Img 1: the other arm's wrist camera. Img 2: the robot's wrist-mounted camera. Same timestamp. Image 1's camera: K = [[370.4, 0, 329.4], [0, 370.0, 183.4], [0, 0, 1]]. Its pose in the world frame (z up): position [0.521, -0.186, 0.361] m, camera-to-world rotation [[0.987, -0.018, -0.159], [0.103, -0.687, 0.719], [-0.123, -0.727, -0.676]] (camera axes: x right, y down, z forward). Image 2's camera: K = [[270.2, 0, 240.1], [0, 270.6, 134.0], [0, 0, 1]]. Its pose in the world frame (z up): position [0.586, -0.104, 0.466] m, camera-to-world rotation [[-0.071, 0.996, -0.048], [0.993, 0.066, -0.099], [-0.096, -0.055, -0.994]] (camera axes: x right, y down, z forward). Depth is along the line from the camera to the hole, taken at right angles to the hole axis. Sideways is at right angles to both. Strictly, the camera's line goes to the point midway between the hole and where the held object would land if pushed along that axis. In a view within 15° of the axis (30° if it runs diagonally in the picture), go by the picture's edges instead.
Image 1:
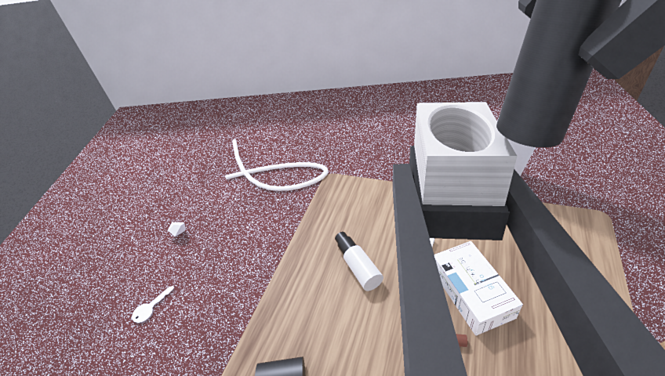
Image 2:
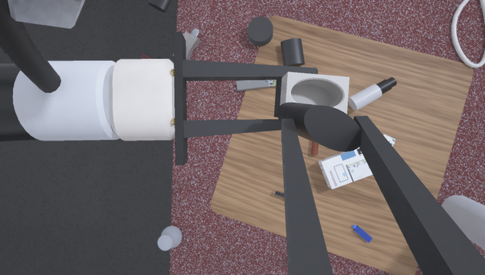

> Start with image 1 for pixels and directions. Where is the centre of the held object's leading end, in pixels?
[529, 129]
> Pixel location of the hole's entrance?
[459, 125]
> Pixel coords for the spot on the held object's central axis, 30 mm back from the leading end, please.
[566, 28]
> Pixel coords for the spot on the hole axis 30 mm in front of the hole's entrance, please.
[472, 37]
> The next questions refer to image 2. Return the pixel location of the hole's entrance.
[317, 94]
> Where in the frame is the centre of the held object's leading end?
[300, 120]
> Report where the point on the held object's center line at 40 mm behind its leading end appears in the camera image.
[331, 128]
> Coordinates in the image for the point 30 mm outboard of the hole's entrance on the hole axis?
[335, 85]
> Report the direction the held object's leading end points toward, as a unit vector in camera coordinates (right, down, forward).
[-0.18, -0.15, 0.97]
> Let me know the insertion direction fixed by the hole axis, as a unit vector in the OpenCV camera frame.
[-0.06, 0.00, 1.00]
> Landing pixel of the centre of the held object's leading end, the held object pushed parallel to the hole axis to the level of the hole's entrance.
[298, 120]
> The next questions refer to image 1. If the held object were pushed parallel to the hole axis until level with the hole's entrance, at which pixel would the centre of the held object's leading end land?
[526, 140]
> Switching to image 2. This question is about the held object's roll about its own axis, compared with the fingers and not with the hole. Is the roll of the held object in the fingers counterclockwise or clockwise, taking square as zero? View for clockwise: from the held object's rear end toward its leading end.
clockwise
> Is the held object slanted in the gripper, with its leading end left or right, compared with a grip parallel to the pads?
left
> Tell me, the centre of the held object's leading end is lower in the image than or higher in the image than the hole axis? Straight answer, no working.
lower
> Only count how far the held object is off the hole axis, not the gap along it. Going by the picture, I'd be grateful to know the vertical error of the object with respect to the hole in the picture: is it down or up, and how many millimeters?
Down, 12.9 mm
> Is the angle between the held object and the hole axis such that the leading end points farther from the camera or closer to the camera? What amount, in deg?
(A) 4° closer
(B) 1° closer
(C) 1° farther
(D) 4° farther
A
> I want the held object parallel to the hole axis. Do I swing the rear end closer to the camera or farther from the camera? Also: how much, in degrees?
closer, 4°
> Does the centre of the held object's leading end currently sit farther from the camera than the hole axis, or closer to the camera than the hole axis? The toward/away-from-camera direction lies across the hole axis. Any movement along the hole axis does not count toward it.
closer
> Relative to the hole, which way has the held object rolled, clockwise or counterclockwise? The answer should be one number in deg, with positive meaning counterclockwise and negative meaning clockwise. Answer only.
-22
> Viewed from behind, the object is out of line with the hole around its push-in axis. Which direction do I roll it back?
Counterclockwise
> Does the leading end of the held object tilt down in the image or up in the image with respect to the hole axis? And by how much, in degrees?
up, 11°
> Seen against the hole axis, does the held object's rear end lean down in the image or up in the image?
down
